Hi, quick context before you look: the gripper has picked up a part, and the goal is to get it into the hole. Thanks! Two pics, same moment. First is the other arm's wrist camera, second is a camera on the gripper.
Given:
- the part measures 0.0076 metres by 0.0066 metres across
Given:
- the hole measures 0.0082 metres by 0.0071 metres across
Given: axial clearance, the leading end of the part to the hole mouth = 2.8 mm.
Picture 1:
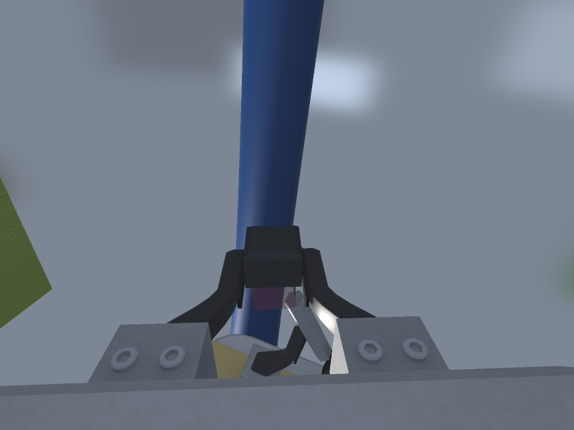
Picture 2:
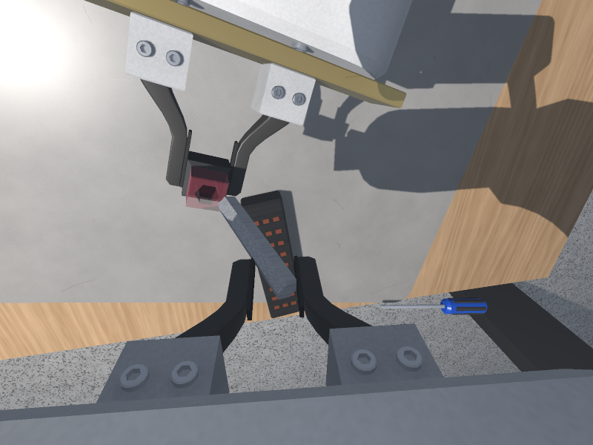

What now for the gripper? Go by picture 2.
Swing the part's rear end 16 degrees left and 12 degrees to the near side, pivoting on its tip. Shift the part 6.2 mm left and 2.7 mm to the near side. Then slide it straight in.
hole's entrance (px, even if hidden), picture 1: [274, 294]
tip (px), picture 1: [294, 298]
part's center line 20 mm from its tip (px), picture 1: [310, 327]
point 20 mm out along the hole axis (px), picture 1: [274, 331]
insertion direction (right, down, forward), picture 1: [0.01, -0.83, -0.56]
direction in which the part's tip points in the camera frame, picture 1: [-0.31, -0.72, -0.62]
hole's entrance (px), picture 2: [207, 195]
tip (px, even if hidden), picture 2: [227, 203]
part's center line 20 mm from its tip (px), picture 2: [251, 238]
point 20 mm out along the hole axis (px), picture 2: [210, 224]
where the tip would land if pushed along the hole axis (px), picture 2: [226, 199]
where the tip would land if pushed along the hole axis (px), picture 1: [294, 293]
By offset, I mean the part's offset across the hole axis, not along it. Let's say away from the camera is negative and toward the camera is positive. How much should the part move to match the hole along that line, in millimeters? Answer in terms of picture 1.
+0.8 mm
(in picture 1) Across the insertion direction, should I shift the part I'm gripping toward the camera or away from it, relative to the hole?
I should shift it toward the camera.
